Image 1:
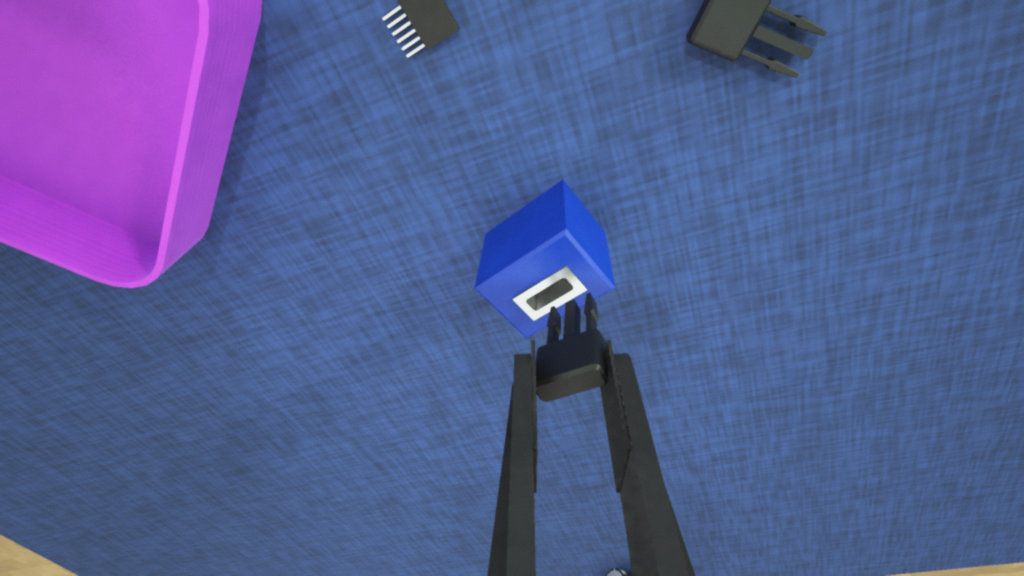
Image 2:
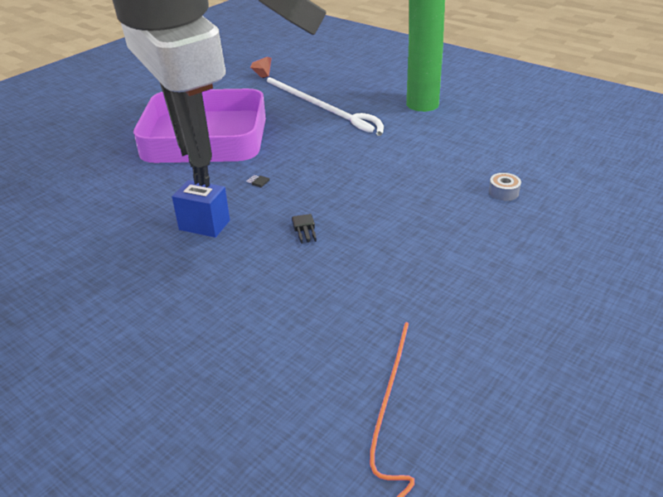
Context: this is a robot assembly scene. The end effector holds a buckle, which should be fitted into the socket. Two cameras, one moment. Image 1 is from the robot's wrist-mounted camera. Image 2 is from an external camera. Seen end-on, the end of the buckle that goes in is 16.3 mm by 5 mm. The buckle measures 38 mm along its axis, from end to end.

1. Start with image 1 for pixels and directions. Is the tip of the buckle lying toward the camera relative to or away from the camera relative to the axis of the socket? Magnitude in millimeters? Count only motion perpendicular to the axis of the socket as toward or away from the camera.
toward, 1.9 mm
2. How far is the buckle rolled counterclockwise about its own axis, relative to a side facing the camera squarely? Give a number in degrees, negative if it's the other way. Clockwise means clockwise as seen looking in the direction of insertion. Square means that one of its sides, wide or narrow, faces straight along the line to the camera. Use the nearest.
+27.1
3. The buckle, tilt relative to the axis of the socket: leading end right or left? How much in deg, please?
right, 3.7°
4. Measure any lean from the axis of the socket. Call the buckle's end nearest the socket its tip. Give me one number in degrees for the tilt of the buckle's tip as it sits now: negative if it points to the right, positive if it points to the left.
-3.7°
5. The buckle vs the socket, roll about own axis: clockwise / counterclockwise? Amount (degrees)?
clockwise, 10.2°
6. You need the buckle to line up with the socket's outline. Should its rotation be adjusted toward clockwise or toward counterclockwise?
It should be adjusted toward counterclockwise.
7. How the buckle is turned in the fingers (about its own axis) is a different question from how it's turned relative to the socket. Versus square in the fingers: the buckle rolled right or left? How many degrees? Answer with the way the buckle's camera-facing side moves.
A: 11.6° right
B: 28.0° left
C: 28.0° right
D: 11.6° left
B
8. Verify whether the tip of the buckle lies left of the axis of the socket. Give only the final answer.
no
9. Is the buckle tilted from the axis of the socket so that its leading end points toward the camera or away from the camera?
away
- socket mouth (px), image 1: (549, 294)
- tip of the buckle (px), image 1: (573, 305)
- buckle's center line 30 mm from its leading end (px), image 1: (570, 365)
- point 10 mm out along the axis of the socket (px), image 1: (549, 312)
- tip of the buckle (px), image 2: (202, 185)
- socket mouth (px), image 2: (197, 190)
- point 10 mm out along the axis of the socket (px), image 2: (196, 181)
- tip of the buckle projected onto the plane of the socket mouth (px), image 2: (203, 193)
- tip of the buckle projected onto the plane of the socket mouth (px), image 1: (572, 289)
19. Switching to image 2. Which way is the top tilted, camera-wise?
Away from the camera.
